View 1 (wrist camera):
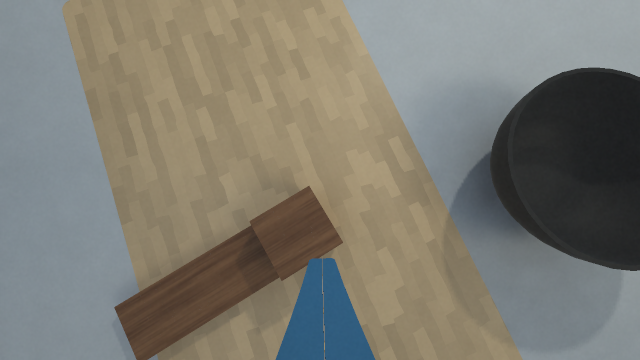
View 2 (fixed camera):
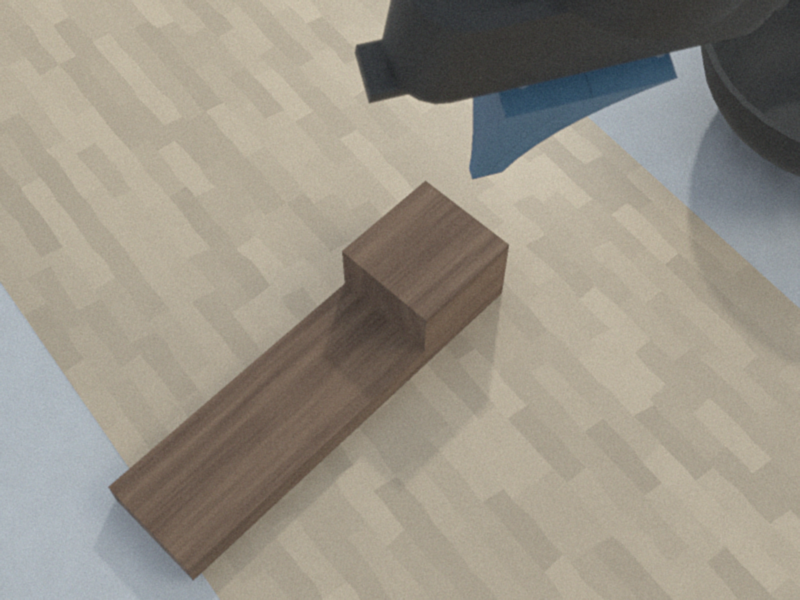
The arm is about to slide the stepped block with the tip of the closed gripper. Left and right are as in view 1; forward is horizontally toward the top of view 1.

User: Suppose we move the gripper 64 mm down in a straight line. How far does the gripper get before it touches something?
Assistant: About 54 mm
